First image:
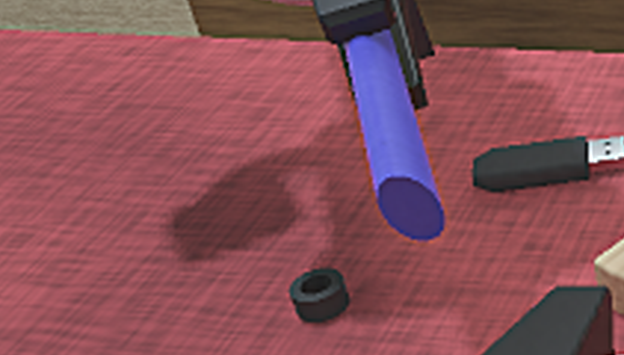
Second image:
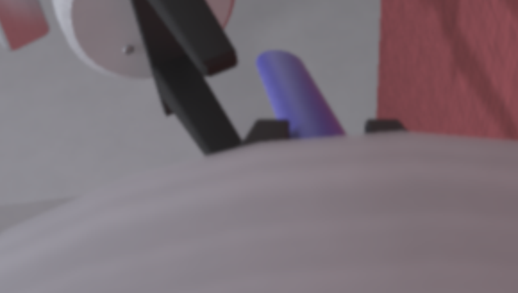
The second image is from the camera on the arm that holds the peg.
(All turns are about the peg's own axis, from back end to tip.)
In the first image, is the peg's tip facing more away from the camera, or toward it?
Toward
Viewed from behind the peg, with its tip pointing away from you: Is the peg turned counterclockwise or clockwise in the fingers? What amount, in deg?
16.6° clockwise
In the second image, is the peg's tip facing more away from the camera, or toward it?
Away
